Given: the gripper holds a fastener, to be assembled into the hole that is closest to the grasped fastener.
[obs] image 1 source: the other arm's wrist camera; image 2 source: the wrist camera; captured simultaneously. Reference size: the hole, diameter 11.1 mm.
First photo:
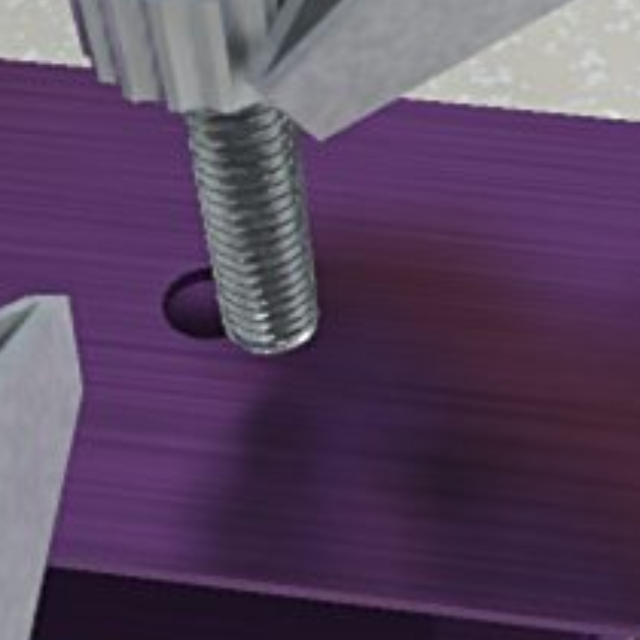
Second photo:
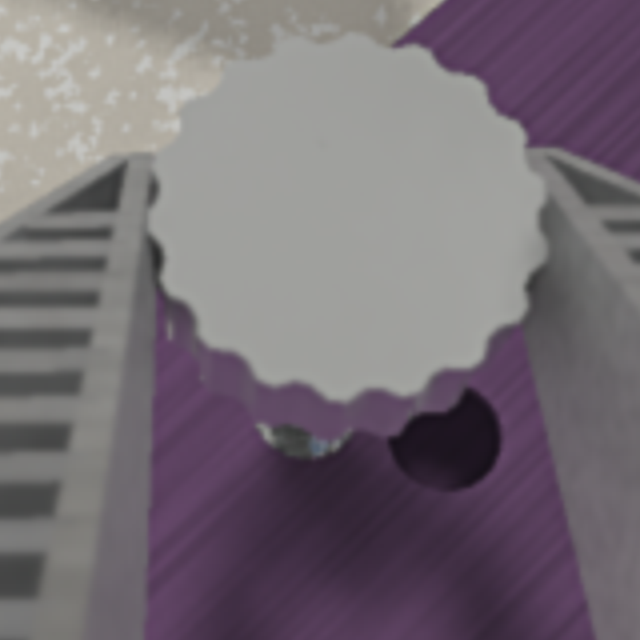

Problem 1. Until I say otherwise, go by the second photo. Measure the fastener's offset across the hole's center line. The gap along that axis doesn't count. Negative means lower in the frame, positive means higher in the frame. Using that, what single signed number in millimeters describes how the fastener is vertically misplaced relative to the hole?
+0.6 mm

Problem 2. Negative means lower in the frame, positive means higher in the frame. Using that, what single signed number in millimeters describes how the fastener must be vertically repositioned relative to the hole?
-0.6 mm

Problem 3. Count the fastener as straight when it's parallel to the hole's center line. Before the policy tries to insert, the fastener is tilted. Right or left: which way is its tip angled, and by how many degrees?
Left, 5 degrees

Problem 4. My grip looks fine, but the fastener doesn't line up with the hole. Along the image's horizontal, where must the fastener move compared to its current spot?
To the right of it.

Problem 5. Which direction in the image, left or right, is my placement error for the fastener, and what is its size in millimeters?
Left, 13.2 mm

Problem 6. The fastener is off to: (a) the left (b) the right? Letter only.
a
